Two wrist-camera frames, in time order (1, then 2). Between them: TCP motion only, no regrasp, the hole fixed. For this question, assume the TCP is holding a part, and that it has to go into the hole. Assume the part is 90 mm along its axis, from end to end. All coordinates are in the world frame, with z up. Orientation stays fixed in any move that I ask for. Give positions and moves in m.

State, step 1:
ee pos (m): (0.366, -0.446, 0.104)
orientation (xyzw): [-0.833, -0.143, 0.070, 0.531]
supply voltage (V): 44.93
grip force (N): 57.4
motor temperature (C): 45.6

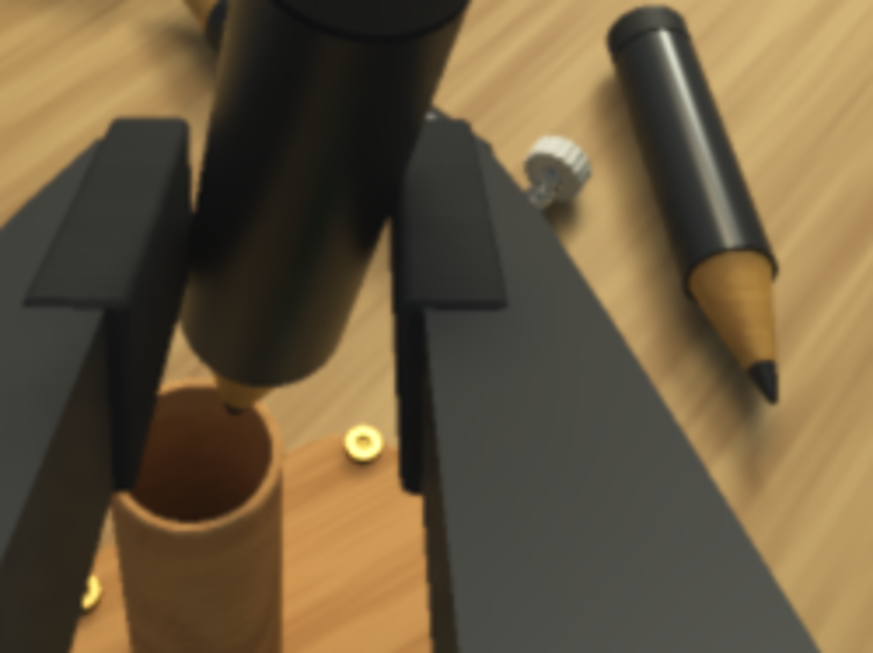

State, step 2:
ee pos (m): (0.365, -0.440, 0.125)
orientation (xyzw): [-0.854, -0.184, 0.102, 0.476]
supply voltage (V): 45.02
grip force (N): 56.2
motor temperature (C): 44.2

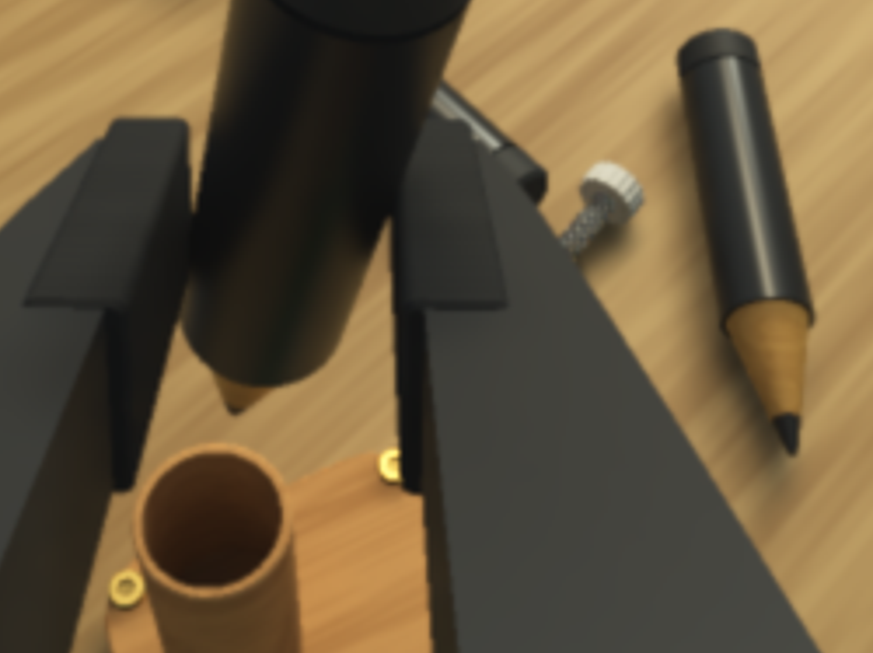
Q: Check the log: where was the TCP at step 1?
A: (0.366, -0.446, 0.104)
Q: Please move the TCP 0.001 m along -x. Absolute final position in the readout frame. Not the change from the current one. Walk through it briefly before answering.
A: Now at (0.365, -0.440, 0.125)
Move by (-0.001, 0.000, 0.000)
x: 0.365 - 0.001 = 0.364
y: -0.440 + 0.000 = -0.440
z: 0.125 + 0.000 = 0.125
So: (0.364, -0.440, 0.125)
